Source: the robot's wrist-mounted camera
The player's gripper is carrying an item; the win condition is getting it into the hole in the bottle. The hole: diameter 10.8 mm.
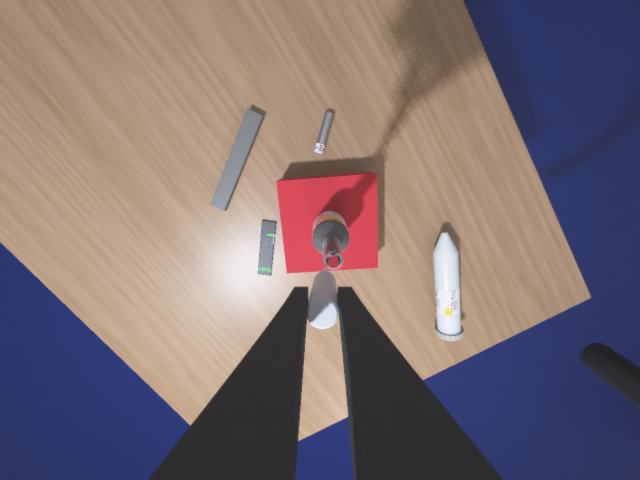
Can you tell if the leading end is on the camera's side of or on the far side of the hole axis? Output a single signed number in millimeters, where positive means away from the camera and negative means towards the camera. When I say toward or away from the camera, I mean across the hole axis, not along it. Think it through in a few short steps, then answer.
Leading end at (325, 267), hole at (333, 261)
Gap along the axis ≈ 1.8 mm
Pushed straight in, it lands at (325, 267)
Its miss has a component of 5.4 px away from the camera
Scale that way ≈ 1.26 px/mm
Offset = 5.4 / 1.26 = 4.3 mm
Answer: 4.3

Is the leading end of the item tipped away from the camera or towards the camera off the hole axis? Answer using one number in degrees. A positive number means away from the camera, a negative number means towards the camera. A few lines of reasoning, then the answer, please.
If it were straight, the item would be seen about 22° from end-on
It's seen about 11° from end-on
Its rear end leans 22 - 11 = 11° towards the camera, so its leading end points away from the camera
Answer: 11
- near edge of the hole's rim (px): (332, 254)
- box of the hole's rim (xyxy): [326, 254, 340, 267]
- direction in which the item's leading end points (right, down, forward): [0.05, -0.09, 0.99]
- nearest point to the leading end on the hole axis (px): (333, 261)
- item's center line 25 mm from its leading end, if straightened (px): (326, 282)
